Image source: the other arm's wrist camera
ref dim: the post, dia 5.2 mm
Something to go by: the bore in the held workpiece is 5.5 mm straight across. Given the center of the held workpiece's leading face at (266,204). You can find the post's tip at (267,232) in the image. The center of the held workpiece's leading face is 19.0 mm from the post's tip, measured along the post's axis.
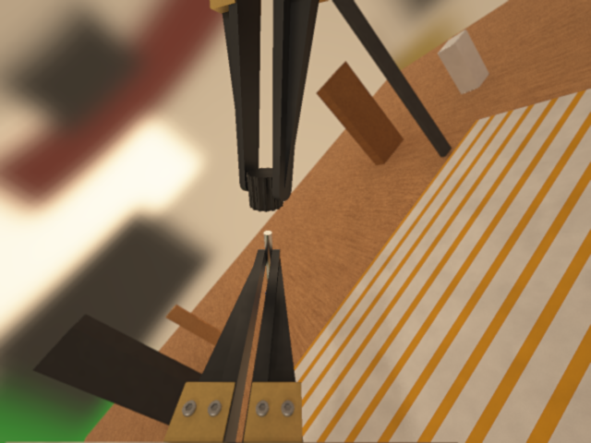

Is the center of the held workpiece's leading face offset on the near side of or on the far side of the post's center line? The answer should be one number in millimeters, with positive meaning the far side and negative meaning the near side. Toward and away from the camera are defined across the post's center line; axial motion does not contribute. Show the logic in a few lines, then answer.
Leading end at (266,204), post at (267,232)
Gap along the axis ≈ 19.0 mm
Pushed straight on, it lands at (268,231)
Its miss has a component of 1.4 px to the far side
Scale that way ≈ 0.78 px/mm
Offset = 1.4 / 0.78 = 1.8 mm
Final answer: 1.8
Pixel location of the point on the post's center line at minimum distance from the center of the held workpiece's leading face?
(266,206)
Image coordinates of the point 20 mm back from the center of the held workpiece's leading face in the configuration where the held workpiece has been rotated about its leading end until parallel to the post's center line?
(264,173)
